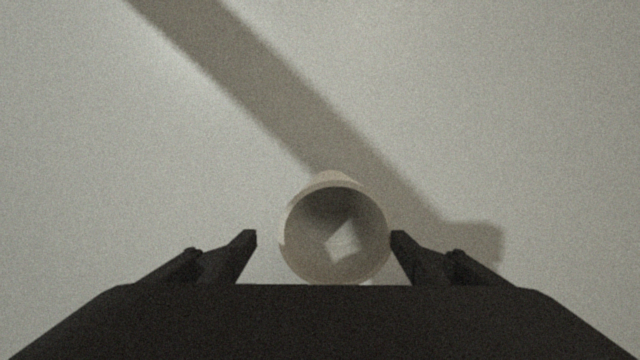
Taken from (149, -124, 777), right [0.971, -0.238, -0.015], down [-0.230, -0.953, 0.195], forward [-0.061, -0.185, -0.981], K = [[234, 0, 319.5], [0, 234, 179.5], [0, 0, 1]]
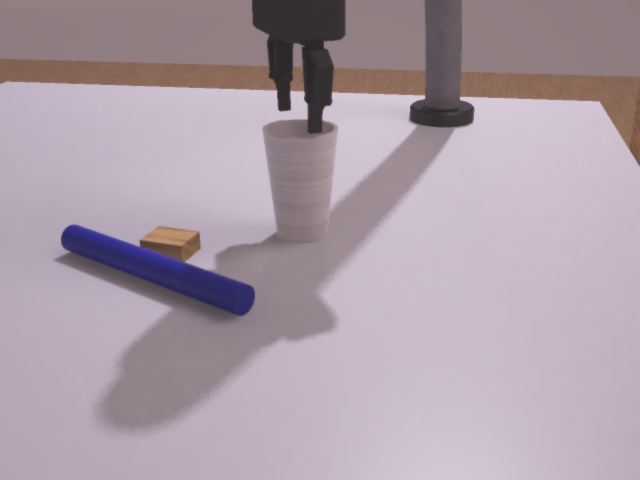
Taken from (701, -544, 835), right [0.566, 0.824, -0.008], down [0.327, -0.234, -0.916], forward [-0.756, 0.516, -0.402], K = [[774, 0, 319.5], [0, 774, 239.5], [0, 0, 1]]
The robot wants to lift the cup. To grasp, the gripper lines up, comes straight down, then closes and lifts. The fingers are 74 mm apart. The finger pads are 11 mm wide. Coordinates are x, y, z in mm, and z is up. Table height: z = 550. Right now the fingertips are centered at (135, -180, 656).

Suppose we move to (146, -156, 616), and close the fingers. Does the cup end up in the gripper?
No.
